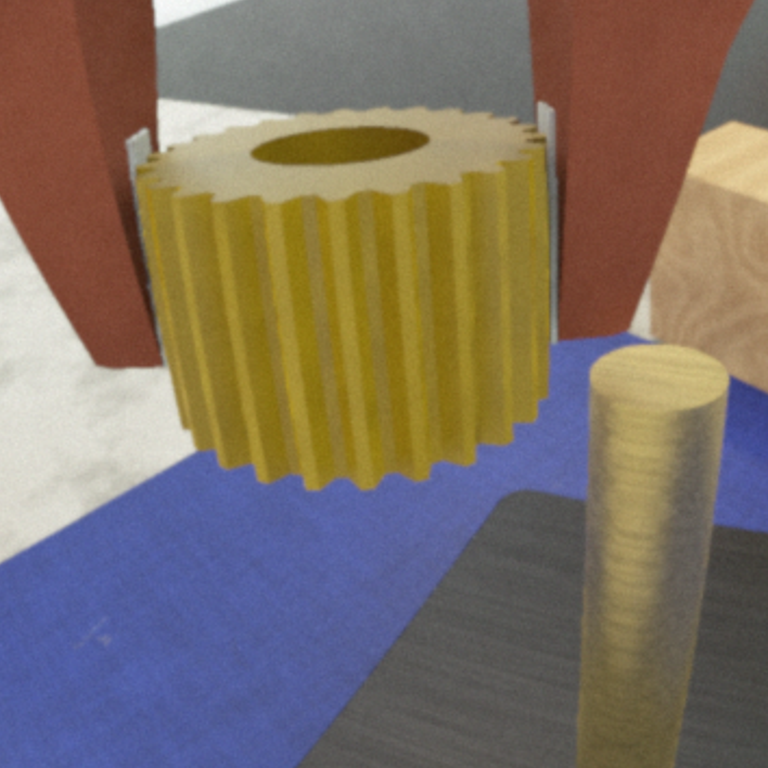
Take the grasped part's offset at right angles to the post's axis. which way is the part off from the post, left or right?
left
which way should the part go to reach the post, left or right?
right
